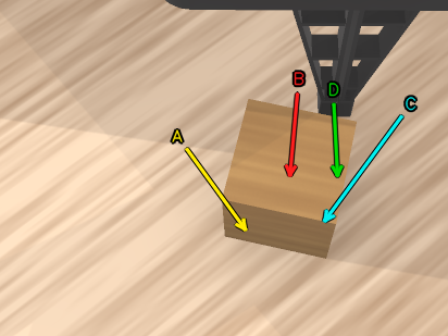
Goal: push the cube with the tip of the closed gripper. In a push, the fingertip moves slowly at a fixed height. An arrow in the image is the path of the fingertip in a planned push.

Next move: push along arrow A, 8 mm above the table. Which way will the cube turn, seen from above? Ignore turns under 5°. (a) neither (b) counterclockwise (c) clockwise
b
